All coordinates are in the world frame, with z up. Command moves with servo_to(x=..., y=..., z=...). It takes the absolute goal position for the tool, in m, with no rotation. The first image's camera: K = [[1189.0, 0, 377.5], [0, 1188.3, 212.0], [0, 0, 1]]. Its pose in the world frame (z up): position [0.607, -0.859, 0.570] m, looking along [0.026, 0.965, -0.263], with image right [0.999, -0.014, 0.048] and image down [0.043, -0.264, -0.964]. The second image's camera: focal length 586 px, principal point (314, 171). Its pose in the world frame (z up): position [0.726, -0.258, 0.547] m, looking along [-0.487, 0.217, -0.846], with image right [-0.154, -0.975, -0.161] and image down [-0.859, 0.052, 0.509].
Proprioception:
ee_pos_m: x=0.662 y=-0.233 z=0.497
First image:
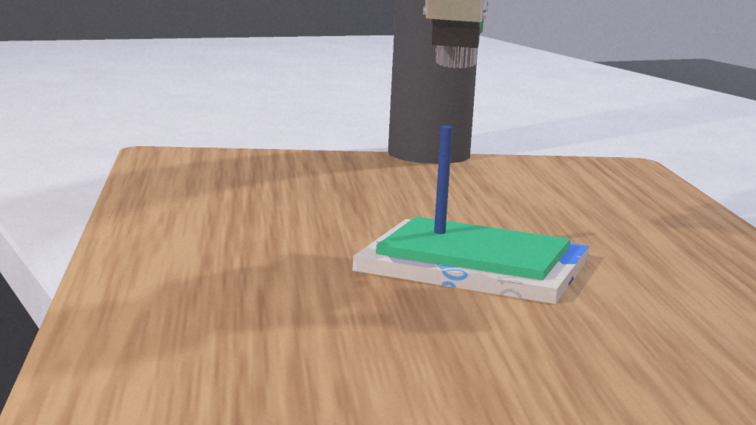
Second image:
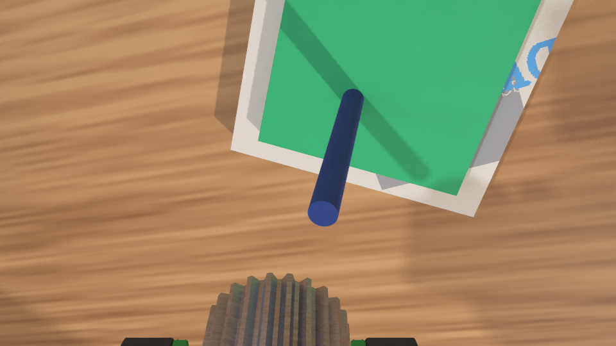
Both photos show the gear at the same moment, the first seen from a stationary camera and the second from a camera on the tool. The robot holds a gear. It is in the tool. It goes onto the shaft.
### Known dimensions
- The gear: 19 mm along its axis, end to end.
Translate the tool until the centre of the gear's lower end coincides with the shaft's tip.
servo_to(x=0.659, y=-0.234, z=0.462)
